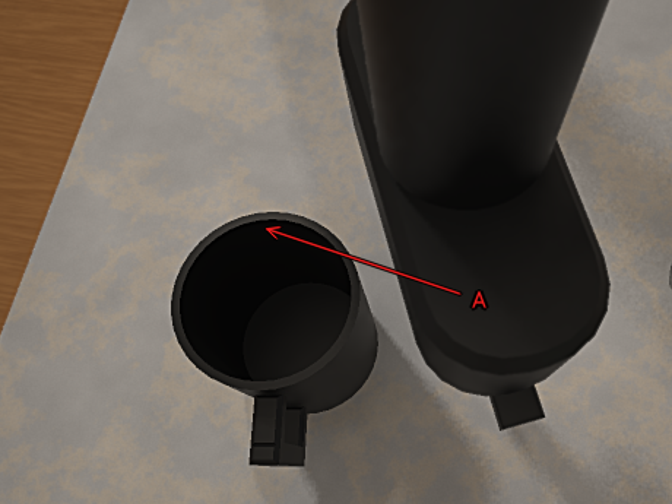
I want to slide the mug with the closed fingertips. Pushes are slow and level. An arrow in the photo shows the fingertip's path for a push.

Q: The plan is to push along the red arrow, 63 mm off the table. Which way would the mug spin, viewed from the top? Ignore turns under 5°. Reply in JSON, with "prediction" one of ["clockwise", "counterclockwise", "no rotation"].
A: {"prediction": "counterclockwise"}

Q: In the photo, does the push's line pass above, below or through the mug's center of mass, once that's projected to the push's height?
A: Above it

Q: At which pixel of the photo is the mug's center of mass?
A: (293, 339)

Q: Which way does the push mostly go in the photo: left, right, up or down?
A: left
